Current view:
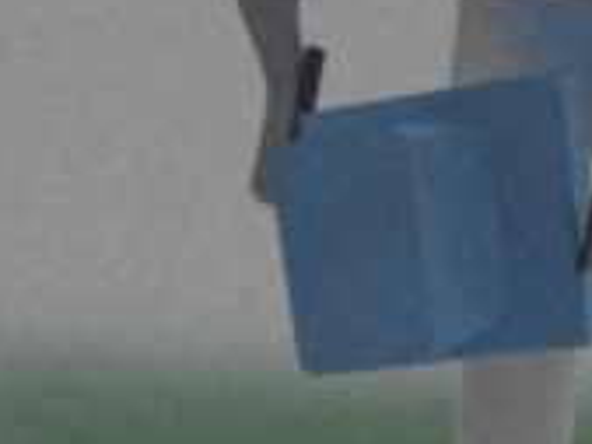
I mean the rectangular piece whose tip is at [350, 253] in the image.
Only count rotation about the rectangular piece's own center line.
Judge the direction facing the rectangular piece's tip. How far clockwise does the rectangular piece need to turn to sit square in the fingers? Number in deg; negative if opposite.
+18.8
